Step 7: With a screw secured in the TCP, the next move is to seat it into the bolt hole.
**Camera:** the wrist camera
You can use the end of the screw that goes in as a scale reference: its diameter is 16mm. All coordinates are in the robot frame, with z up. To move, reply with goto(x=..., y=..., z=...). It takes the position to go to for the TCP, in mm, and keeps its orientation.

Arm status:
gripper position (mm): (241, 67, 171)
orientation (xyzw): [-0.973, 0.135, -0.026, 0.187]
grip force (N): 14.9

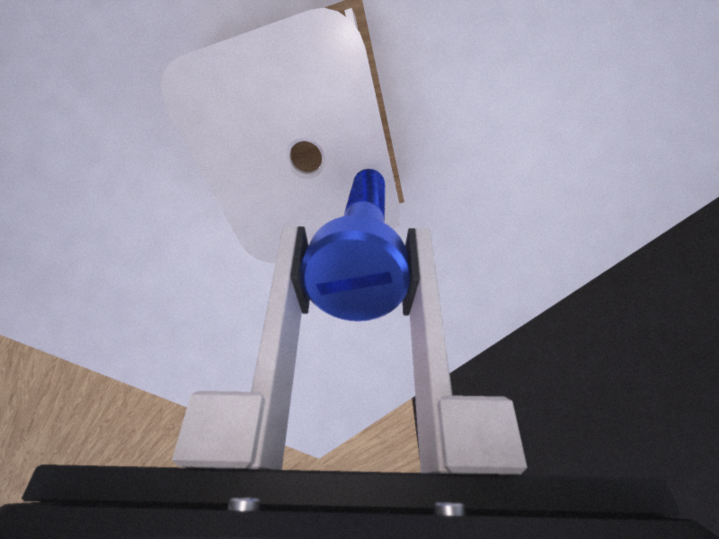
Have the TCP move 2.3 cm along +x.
goto(x=264, y=67, z=171)
